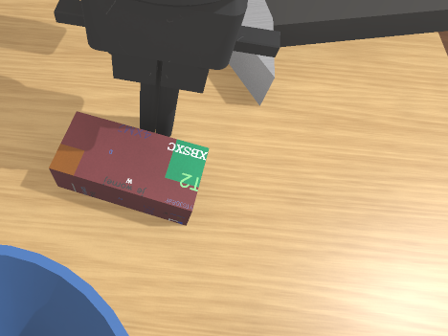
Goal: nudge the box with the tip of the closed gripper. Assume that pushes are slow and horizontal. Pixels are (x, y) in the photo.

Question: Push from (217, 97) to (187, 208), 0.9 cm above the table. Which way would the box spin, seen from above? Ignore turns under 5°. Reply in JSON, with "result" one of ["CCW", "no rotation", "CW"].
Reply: {"result": "CW"}
